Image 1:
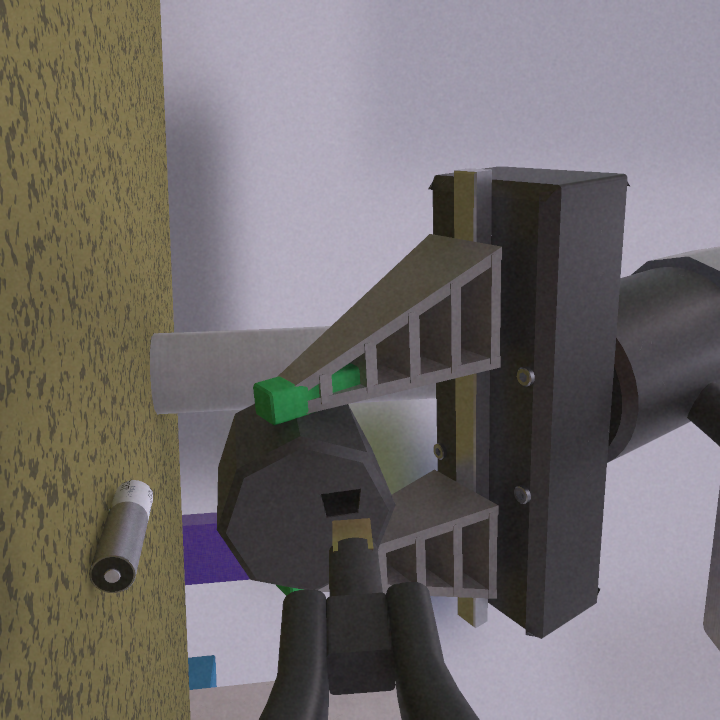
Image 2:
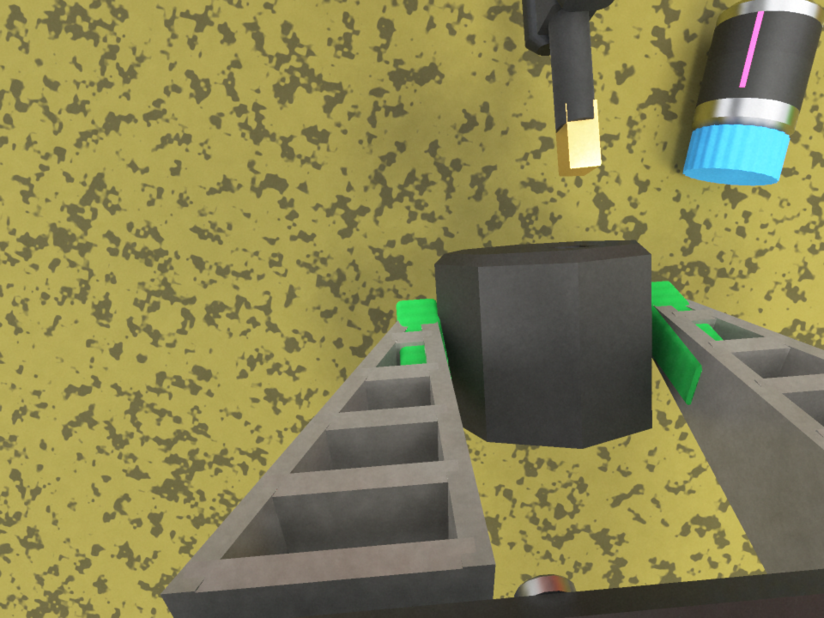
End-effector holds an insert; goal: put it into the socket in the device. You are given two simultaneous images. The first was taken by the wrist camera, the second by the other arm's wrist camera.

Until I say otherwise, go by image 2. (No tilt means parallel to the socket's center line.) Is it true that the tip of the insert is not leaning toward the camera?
No

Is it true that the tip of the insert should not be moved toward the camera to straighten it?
Yes

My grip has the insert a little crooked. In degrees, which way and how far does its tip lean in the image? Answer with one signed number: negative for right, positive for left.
-2°

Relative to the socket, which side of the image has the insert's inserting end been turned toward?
Right

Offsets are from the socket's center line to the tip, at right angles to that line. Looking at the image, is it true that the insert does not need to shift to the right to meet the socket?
Yes

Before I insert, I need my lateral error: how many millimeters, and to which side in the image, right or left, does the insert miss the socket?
1.4 mm, right
